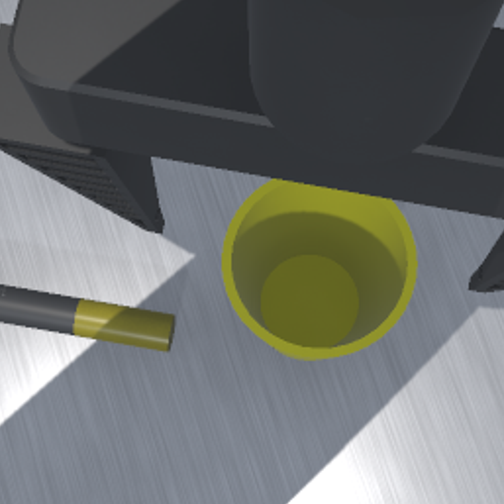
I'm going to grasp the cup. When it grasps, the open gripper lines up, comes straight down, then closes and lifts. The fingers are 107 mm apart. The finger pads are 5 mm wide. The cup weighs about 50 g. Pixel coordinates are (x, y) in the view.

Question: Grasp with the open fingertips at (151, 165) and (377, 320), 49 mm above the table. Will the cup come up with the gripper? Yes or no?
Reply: No
